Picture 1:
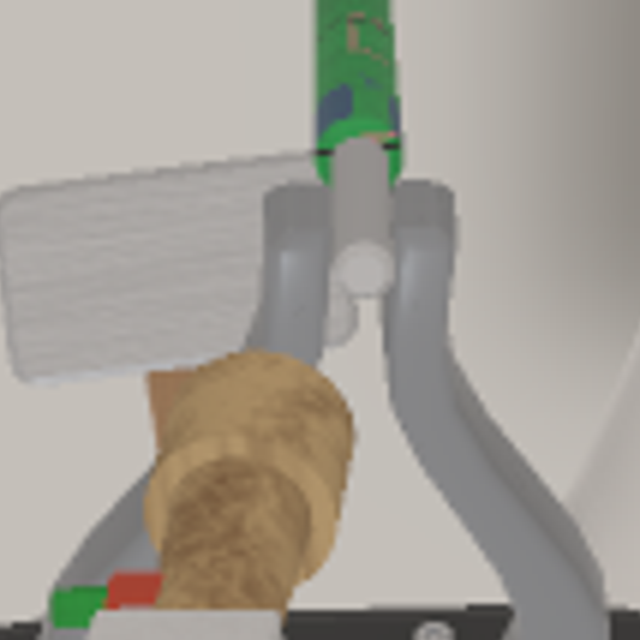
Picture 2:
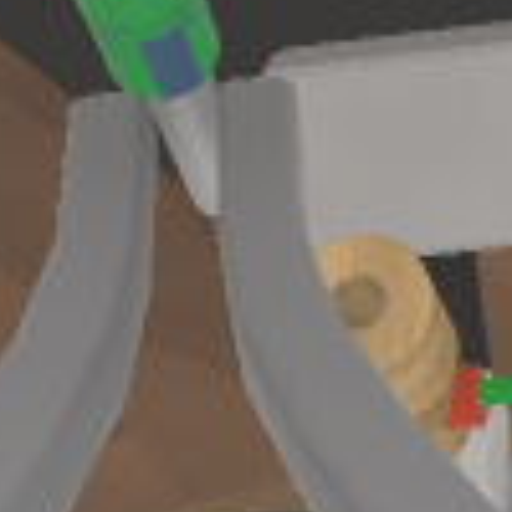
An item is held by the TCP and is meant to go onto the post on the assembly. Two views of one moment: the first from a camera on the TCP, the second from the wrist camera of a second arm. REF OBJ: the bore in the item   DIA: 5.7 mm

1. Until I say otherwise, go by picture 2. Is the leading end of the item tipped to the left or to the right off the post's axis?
left
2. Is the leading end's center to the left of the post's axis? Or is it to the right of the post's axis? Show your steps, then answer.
Leading end at (356, 303), post at (224, 191)
Gap along the axis ≈ 24.5 mm
Pushed straight on, it lands at (322, 201)
Its miss has a component of 88.6 px to the right
Scale that way ≈ 12.18 px/mm
Offset = 88.6 / 12.18 = 7.3 mm
Final answer: right
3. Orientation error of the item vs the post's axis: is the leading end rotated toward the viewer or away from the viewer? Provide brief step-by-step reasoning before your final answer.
Leading end at (356, 303)
30 mm back along its center line: (426, 424)
If it were straight, that would be at (389, 401)
The difference has a component of 35.6 px toward the viewer
At about 9.21 px/mm, that's 35.6 / 9.21 = 3.9 mm
Its back end leans asin(3.9 / 30) = 7° that way, so its leading end points away from the viewer
Final answer: away
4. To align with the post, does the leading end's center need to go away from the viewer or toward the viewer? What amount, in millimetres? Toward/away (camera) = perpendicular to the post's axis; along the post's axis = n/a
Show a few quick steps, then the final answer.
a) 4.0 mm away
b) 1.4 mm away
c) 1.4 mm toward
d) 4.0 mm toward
Leading end at (356, 303), post at (224, 191)
Gap along the axis ≈ 24.5 mm
Pushed straight on, it lands at (322, 201)
Its miss has a component of 44.2 px toward the viewer
Scale that way ≈ 11.12 px/mm
Offset = 44.2 / 11.12 = 4.0 mm
Final answer: a
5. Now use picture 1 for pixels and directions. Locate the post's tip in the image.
(364, 274)
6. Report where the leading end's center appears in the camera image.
(262, 428)
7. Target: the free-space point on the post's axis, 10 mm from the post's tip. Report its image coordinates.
(366, 325)
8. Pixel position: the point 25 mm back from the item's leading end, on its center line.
(213, 625)
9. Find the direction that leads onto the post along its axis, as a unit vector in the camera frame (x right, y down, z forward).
[-0.02, -0.60, 0.80]
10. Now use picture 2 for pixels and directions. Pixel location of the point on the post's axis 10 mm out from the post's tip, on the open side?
(243, 235)
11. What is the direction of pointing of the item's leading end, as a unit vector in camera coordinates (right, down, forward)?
[-0.25, -0.45, -0.86]
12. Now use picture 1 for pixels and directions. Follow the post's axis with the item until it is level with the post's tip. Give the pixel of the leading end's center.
(267, 295)
